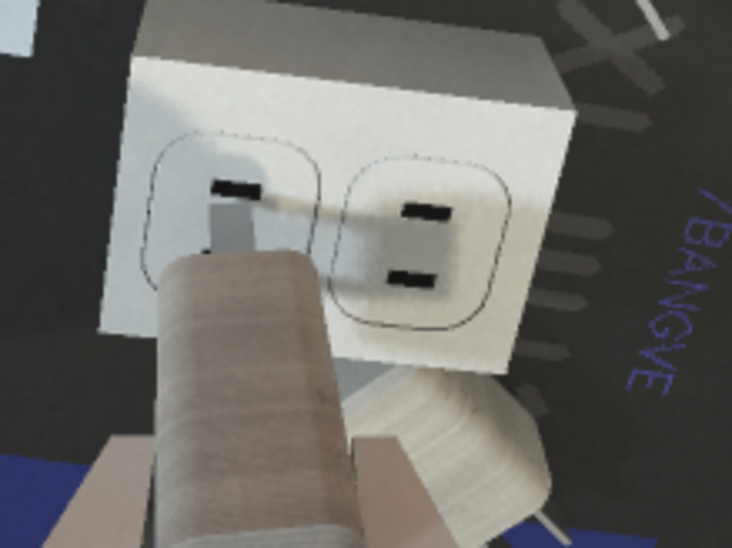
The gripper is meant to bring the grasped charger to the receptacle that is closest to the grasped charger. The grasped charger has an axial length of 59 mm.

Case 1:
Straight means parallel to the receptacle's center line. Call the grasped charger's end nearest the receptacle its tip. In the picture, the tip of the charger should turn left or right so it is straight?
right

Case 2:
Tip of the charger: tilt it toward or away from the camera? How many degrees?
Away, 2.6°

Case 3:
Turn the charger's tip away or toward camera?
away

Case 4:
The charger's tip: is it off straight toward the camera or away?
Toward, by 2.6°.

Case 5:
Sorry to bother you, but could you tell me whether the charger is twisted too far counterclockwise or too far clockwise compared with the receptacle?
Counterclockwise

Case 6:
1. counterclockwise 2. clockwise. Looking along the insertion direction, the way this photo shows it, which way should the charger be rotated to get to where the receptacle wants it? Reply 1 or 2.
2

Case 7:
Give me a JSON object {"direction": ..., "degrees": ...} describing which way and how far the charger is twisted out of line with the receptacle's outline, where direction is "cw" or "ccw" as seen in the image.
{"direction": "ccw", "degrees": 7.0}
